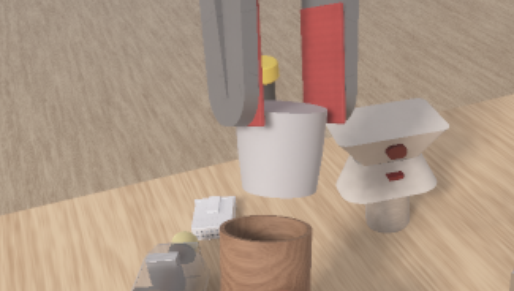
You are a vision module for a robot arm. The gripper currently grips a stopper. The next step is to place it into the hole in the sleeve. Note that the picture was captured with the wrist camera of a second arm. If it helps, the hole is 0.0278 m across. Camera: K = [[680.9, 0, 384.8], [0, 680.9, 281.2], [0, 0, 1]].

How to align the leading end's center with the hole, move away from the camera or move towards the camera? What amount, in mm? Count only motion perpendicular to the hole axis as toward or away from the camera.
2 mm away

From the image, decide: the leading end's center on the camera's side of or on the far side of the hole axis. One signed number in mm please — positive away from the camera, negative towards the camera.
-2

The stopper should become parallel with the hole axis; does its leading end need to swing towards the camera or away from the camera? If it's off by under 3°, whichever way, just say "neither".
neither

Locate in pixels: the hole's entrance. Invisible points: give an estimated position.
x=266, y=227

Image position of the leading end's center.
x=279, y=188

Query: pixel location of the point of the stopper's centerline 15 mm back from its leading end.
x=280, y=142

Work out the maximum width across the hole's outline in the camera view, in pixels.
83

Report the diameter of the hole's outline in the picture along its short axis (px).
25

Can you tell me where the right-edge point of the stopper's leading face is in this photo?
x=316, y=190

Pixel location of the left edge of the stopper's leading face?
x=242, y=187

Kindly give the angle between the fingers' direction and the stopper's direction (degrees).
8

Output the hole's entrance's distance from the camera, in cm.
23.4 cm

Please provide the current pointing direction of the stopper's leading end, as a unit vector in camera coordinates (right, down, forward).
[-0.08, 0.93, 0.36]

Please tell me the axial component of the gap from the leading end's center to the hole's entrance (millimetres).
14

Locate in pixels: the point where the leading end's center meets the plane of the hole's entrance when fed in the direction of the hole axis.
x=279, y=230

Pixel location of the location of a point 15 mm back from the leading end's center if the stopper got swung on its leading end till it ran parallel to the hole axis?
x=280, y=142

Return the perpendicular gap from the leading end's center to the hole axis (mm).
5

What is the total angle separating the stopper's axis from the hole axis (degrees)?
1
